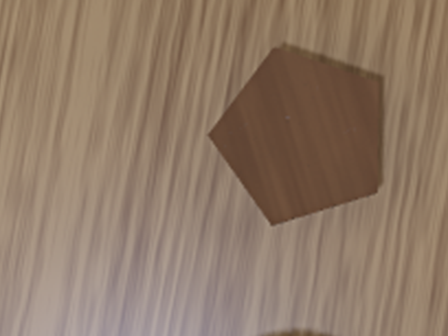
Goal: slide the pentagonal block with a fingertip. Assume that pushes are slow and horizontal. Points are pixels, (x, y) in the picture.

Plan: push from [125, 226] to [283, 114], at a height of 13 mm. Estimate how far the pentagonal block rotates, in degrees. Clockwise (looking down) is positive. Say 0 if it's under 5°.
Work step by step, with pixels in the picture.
In the picture, it goes mostly right.
The center of mass is at [301, 138].
The push's line passes above the center of mass.
Pushing right, above the center of mass, turns it clockwise.
Answer: 44
